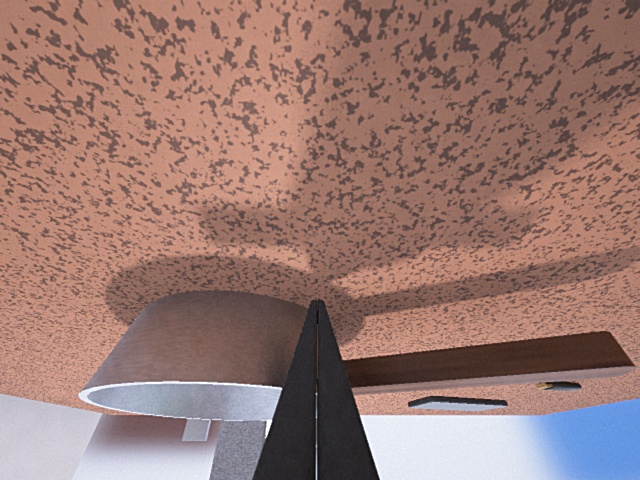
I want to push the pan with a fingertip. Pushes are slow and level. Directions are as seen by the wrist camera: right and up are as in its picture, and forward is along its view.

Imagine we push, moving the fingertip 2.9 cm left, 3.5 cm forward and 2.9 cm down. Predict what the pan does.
It slides along with almost no turn.

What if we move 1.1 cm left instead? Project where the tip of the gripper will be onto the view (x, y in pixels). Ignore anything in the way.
(295, 302)

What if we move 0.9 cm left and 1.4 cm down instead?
(300, 329)
